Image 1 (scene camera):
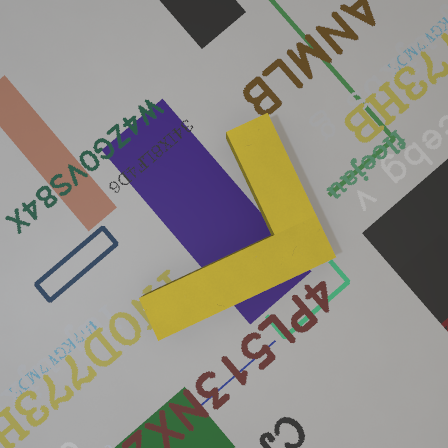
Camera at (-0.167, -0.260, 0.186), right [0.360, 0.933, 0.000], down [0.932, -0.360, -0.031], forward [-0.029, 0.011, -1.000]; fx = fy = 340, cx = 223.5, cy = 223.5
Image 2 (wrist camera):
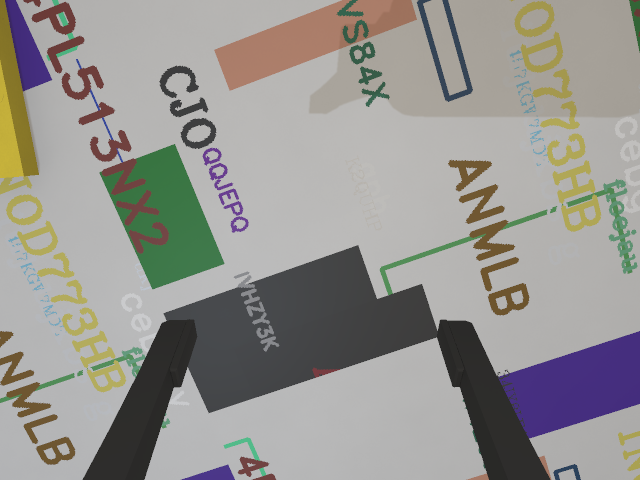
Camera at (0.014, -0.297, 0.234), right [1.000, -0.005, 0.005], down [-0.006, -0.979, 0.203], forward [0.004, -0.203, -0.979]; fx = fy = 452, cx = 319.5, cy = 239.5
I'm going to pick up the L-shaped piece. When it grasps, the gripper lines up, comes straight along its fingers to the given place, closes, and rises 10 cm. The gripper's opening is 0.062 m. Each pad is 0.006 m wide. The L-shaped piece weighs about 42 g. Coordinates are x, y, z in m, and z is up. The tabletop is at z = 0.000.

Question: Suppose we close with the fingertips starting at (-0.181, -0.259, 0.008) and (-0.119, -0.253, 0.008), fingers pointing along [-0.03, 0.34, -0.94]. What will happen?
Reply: It's held firmly, and lifts cleanly.
